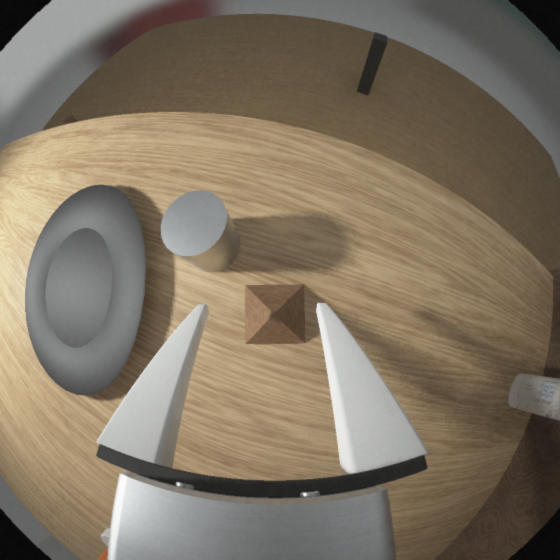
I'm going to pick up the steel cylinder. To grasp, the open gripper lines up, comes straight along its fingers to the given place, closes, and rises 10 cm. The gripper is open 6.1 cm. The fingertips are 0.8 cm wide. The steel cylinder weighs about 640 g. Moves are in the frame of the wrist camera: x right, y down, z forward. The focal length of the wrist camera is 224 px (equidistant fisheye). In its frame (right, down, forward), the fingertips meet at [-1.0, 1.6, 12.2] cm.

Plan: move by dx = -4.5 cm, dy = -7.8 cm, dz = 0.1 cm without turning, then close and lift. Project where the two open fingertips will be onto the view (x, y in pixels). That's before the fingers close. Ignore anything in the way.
[151, 186] and [239, 174]

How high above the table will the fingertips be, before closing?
6.1 cm

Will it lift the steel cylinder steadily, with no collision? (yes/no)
no

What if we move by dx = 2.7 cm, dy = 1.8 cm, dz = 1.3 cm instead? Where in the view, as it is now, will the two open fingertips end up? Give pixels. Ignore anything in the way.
[257, 336] and [354, 332]

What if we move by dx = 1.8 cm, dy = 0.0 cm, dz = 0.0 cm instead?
[239, 308] and [348, 306]

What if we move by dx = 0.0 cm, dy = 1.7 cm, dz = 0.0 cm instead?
[209, 337] and [316, 336]
